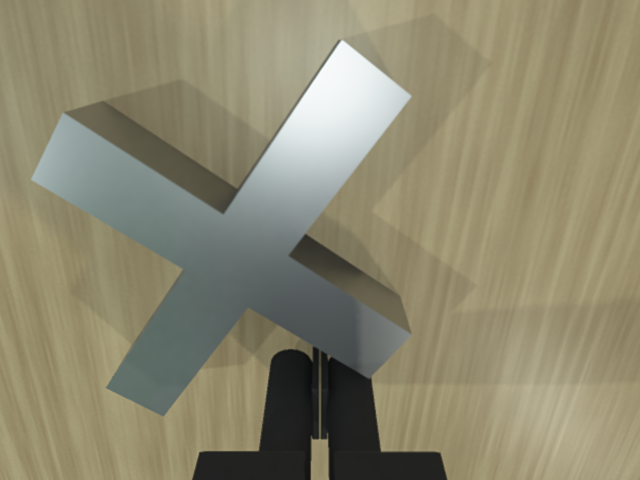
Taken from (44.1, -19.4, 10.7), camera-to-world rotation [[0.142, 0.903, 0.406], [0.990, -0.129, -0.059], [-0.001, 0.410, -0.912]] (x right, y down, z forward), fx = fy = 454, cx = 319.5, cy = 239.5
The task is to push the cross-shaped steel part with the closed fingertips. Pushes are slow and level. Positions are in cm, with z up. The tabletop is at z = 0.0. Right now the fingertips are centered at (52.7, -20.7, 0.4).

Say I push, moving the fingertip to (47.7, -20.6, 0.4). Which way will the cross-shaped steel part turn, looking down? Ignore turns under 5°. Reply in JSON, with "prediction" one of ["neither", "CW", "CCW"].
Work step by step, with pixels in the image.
The push goes from (320, 370) to (292, 204).
In the image, it goes mostly up.
The center of mass is at (242, 246). Projected to the push's height, it's at (245, 238).
The push's line passes right of the center of mass.
Pushing up, right of the center of mass, turns it counterclockwise.
Answer: {"prediction": "CCW"}

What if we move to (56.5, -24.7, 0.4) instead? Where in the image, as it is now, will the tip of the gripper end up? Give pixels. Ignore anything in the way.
(214, 475)

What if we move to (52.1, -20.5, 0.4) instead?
(324, 353)

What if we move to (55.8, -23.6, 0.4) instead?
(243, 457)

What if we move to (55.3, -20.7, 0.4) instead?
(331, 436)

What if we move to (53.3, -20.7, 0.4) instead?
(323, 386)
